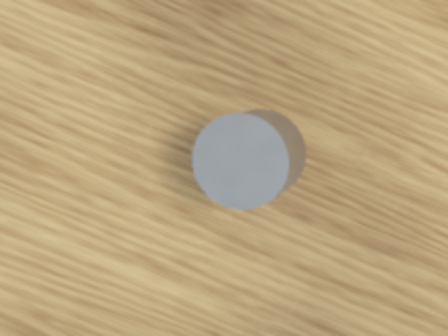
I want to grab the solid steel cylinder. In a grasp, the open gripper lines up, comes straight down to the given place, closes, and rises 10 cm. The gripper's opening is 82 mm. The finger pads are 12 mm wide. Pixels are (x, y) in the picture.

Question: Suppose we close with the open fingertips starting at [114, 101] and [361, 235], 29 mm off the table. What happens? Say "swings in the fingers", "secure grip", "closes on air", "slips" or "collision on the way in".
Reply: closes on air
